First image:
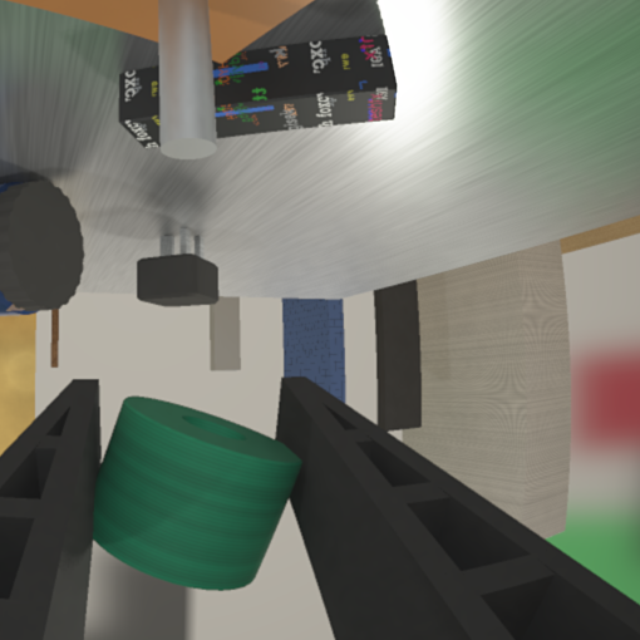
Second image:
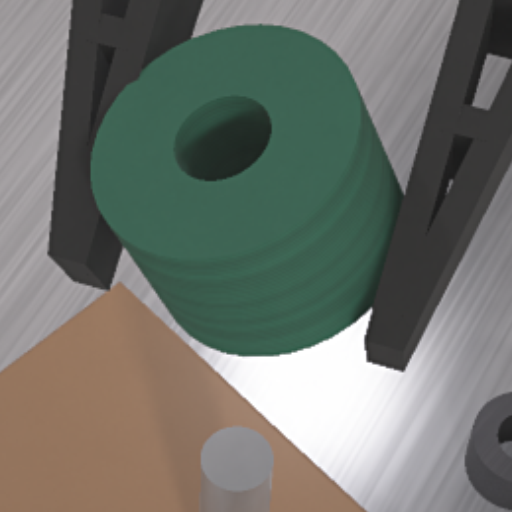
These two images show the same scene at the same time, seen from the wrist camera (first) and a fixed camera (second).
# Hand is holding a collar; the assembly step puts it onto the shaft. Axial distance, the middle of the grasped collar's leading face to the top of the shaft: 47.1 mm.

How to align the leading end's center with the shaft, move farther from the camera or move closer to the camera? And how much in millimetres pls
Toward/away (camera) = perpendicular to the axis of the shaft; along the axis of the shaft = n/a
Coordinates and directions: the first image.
Farther, 3.4 mm
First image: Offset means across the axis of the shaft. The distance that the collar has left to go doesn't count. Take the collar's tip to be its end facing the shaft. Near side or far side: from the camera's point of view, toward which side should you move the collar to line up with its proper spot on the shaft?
Far side
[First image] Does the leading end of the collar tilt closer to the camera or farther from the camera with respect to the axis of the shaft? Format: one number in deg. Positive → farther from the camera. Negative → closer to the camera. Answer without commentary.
-4
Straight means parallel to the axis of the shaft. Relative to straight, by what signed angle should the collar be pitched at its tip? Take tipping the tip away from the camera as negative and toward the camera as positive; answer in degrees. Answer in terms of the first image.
-4°
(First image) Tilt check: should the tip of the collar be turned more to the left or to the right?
left
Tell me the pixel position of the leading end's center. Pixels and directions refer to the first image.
(214, 427)
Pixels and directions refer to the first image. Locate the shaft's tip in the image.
(188, 149)
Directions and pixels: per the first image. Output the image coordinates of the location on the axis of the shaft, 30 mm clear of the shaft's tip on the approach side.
(192, 321)
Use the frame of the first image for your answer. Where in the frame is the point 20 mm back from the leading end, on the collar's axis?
(171, 540)
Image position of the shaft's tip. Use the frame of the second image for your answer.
(237, 458)
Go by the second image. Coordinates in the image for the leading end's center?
(281, 244)
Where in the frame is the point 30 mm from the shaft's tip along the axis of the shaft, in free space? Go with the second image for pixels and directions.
(242, 343)
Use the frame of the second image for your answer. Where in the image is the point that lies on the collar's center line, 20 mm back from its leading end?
(223, 140)
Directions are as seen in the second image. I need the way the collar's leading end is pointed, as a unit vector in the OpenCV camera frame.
[0.34, 0.47, 0.82]
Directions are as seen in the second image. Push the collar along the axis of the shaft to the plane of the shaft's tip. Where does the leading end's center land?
(266, 441)
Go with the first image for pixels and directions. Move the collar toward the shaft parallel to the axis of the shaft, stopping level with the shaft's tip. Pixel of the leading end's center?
(208, 140)
